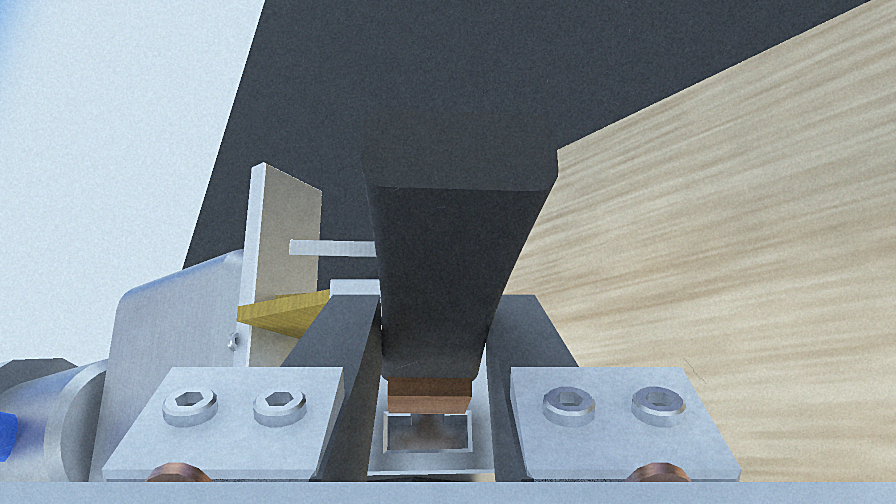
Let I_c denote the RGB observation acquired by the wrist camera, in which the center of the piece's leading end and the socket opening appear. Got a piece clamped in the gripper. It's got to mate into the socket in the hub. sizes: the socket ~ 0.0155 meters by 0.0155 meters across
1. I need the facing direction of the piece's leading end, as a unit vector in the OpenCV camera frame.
[-0.06, 0.40, 0.91]
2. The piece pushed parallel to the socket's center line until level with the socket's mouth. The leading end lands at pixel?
(426, 389)
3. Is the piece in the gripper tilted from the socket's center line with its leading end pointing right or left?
Left
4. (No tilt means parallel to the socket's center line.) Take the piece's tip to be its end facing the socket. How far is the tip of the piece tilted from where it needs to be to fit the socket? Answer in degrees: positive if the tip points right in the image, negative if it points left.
-2°
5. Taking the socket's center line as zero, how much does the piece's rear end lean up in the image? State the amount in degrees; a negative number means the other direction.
+1
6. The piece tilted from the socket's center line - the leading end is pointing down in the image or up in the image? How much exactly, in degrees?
Down, 1°
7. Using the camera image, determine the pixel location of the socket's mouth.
(427, 407)
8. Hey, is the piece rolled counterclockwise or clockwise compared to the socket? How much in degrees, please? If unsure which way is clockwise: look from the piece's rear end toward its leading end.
Clockwise, 1°
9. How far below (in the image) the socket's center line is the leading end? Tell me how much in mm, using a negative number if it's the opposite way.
-3.6
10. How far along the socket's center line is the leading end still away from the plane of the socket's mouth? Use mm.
Can't tell exactly when looking along the axis: about 4 to 20 mm. A look from the side would help.
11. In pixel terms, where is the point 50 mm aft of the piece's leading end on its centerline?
(441, 275)
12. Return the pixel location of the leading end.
(426, 377)
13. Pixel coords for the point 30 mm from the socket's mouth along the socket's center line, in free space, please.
(427, 372)
